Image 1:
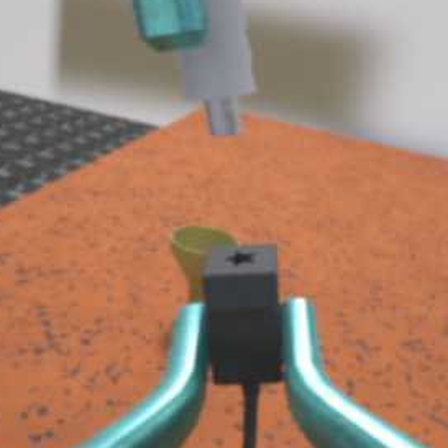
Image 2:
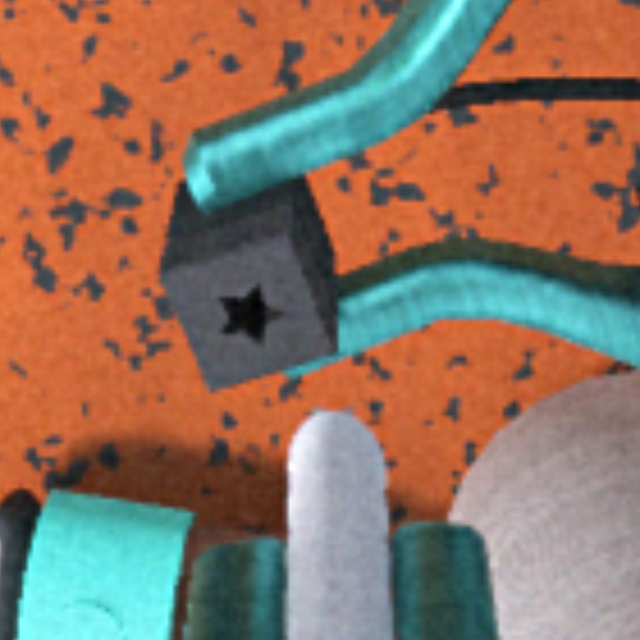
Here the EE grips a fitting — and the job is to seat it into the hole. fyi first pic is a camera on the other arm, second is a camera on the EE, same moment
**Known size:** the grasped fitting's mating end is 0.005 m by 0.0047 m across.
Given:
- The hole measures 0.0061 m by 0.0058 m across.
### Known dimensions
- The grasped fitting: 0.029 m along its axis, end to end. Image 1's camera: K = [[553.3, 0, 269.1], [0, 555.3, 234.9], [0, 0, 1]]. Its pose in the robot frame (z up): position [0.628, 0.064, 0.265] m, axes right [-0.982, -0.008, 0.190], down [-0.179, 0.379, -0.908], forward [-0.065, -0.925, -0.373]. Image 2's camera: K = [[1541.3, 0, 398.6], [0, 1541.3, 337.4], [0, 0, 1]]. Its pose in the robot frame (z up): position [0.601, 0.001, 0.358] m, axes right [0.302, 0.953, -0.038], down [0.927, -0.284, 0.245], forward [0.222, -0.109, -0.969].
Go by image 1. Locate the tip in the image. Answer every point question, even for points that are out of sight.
(226, 134)

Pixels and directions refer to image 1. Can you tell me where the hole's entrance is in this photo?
(241, 258)

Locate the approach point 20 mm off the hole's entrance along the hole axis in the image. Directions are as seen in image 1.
(232, 148)

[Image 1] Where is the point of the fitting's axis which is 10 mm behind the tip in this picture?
(214, 64)

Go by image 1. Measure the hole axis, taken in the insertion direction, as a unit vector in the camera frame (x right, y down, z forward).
[0.05, 0.92, 0.39]

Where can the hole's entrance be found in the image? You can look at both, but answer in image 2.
(249, 315)

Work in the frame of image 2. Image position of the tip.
(337, 426)

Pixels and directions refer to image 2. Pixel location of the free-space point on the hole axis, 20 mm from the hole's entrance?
(240, 428)

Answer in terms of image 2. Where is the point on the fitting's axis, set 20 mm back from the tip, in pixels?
(339, 607)

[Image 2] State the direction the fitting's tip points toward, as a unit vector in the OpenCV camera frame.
[-0.04, -0.54, 0.84]

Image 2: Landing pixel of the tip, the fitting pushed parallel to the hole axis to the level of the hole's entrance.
(333, 290)

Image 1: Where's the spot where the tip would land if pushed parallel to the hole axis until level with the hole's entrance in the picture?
(237, 279)

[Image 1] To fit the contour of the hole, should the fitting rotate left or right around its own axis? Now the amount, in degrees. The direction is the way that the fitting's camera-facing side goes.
Right, 13°

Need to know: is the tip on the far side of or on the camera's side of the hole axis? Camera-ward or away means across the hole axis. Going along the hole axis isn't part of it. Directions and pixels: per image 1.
Camera's side

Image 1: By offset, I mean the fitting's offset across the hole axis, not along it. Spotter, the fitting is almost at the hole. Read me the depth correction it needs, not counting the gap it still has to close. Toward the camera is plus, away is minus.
-8 mm

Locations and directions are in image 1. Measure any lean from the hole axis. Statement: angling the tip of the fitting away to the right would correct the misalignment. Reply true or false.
false

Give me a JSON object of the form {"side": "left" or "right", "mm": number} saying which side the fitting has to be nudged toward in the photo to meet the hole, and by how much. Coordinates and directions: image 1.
{"side": "right", "mm": 1}

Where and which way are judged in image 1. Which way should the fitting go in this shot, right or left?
It should go right.

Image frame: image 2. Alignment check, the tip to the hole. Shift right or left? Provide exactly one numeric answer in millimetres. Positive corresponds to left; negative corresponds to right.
7

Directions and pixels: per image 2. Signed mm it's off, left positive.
-7 mm
